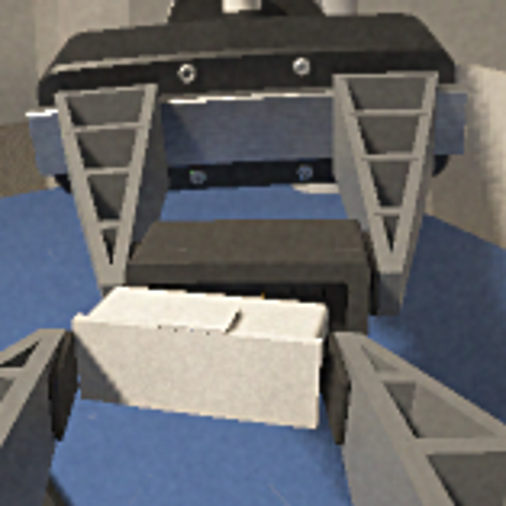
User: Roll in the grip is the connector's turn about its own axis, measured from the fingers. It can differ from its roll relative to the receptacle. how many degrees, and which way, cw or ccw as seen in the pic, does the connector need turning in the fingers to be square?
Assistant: 2.1° cw
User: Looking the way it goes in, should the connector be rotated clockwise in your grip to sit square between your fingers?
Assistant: Yes
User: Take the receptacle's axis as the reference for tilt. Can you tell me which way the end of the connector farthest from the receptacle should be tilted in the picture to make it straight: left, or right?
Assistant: Right
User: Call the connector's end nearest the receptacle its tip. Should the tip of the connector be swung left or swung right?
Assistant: It should be swung left.
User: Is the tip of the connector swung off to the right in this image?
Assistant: Yes.
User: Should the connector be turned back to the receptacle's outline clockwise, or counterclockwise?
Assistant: counterclockwise
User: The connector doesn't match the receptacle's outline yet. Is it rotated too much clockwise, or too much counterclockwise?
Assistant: It's rotated too much clockwise.
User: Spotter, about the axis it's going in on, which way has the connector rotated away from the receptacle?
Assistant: Clockwise
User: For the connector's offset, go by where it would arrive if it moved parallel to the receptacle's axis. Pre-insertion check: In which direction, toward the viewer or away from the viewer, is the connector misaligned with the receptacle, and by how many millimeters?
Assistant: Toward the viewer, 2.5 mm
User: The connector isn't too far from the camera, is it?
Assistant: No, it isn't.
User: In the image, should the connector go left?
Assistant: No
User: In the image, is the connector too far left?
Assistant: Yes
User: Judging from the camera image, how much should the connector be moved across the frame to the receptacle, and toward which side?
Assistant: 4.9 mm toward the right
